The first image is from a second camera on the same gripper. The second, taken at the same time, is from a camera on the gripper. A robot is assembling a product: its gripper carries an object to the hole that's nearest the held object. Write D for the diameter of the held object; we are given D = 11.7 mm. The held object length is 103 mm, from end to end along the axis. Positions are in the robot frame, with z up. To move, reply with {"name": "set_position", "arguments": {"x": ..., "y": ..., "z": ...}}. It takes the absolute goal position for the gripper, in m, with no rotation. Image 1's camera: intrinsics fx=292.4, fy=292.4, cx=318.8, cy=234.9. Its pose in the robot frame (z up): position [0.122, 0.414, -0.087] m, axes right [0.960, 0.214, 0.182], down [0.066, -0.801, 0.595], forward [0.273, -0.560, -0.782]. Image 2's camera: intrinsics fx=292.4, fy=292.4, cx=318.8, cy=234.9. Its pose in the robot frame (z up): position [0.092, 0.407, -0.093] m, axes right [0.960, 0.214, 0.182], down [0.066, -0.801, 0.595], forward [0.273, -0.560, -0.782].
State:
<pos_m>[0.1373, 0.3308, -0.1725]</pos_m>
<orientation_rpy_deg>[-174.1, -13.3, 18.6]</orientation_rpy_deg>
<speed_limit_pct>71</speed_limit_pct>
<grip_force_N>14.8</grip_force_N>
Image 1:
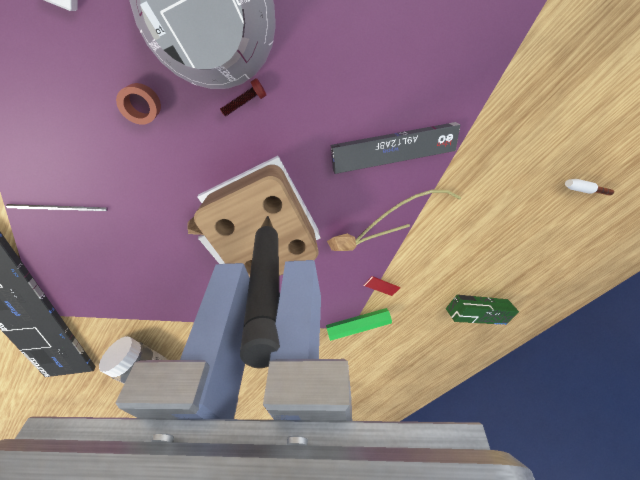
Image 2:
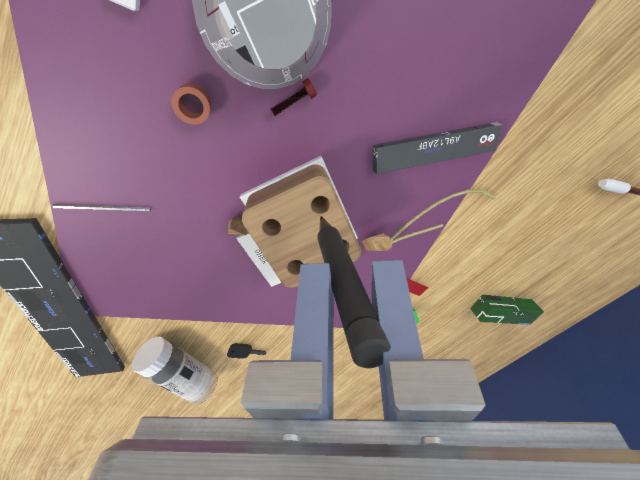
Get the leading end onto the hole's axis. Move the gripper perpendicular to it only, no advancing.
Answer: {"name": "set_position", "arguments": {"x": 0.1396, "y": 0.3297, "z": -0.1721}}

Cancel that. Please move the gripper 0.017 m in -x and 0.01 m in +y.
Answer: {"name": "set_position", "arguments": {"x": 0.1203, "y": 0.3408, "z": -0.1725}}

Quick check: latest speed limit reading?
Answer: 71%
